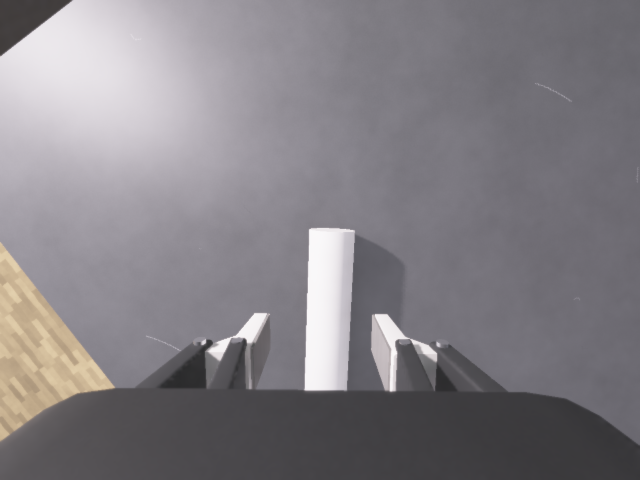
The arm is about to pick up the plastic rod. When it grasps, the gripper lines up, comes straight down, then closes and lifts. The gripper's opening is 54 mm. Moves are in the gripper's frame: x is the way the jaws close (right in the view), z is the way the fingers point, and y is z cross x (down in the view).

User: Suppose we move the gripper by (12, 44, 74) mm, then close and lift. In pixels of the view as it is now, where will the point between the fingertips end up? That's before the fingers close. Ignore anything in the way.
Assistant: (335, 342)

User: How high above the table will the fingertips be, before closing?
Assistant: 20 mm

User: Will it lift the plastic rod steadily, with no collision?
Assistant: Yes.
